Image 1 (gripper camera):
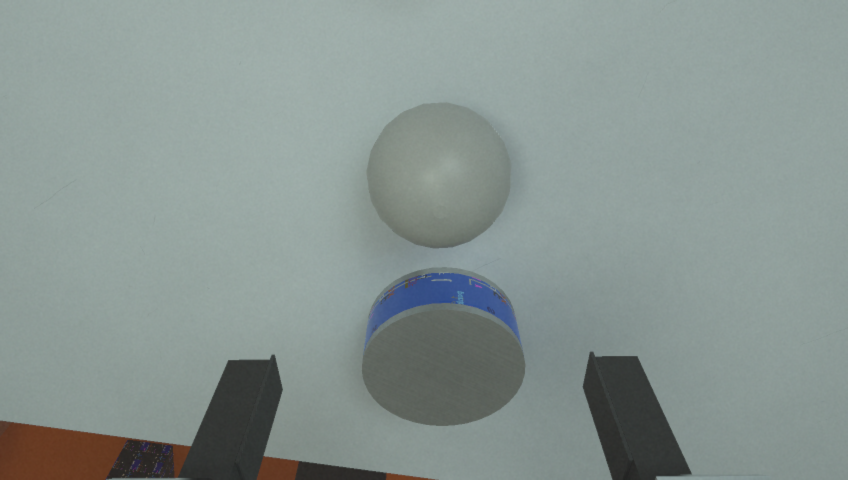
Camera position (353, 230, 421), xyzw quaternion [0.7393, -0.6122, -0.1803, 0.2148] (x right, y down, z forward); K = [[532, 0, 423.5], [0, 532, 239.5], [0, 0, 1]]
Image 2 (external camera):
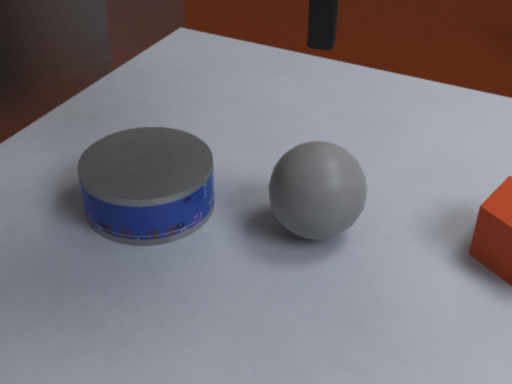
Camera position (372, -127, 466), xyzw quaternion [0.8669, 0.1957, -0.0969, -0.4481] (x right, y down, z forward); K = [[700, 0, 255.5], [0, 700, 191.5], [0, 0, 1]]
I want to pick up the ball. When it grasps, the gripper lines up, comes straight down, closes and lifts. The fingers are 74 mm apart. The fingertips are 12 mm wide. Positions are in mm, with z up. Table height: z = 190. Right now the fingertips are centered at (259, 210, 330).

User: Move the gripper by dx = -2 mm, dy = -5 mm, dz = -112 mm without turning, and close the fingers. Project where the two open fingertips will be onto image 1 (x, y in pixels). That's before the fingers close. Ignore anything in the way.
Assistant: (352, 178) and (527, 176)

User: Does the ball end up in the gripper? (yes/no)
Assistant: yes
